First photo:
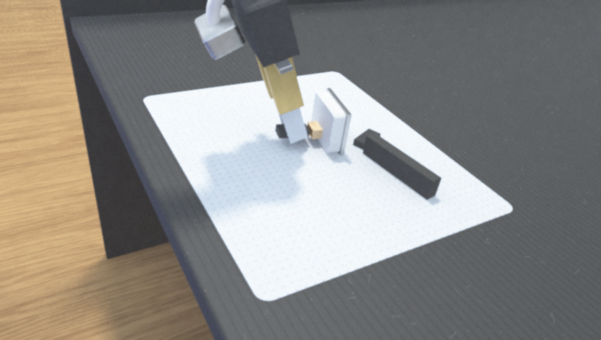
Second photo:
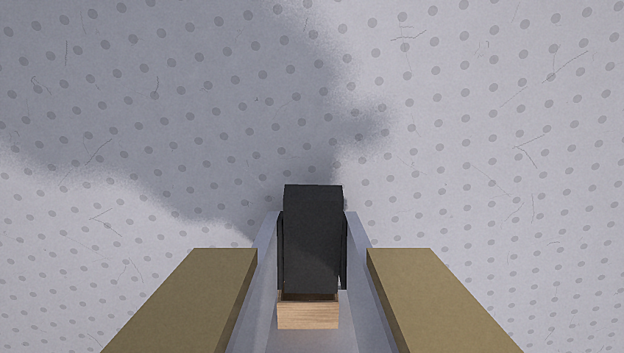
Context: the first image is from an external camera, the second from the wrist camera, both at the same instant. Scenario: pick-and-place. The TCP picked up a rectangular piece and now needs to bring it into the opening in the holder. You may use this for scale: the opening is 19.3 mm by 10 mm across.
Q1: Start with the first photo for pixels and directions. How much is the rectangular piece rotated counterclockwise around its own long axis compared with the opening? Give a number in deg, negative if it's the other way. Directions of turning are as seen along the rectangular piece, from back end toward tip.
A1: 0
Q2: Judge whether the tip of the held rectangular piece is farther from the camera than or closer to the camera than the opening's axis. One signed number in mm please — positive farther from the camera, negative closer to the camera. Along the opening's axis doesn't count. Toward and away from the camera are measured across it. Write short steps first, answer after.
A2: The first photo: tip at [307, 130], opening at [309, 130]
The second photo: tip at [310, 283], opening at [307, 290]
Let g be the gap along the axis, d the offset away from the first photo's camera, and s the offset downward in the first photo
s ≈ -0.5 mm
In the first photo it looks 3.2 mm out along the axis: 0.94 g + 0.35 d = 3.2
In the second photo it looks 1.1 mm across the axis (right is positive): 0.84 d - 0.53 s = 1.1
Solving: g = 3.0 mm, d = 1.0 mm
=> 1.0
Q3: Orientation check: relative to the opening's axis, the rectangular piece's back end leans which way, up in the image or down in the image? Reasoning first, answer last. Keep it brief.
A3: Tip at [307, 130]
30 mm back along its center line: [284, 131]
If it were straight, that would be at [284, 131]
The difference has a component of 0.9 px up in the image
At about 0.81 px/mm, that's 0.9 / 0.81 = 1.1 mm
Its back end leans asin(1.1 / 30) = 2° that way, so its tip points down in the image
=> up
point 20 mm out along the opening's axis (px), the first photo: [294, 131]
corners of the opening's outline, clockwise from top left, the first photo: [307, 123], [312, 130], [311, 137], [306, 129]
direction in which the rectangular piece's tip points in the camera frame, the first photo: [0.94, -0.06, 0.32]
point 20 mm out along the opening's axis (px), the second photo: [307, 246]
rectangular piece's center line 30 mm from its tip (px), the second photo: [312, 215]
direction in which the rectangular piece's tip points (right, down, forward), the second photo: [-0.02, 0.87, 0.50]
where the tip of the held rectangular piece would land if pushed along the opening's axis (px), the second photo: [310, 290]
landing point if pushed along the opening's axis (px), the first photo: [309, 130]
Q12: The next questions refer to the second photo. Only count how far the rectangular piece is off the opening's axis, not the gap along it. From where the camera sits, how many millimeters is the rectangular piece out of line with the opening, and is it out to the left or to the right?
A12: 1.1 mm, to the right
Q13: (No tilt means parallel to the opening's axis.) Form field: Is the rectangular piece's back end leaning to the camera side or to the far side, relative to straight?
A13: The back end leans 2° to the camera side.
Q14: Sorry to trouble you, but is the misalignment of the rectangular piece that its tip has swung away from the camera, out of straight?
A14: Yes
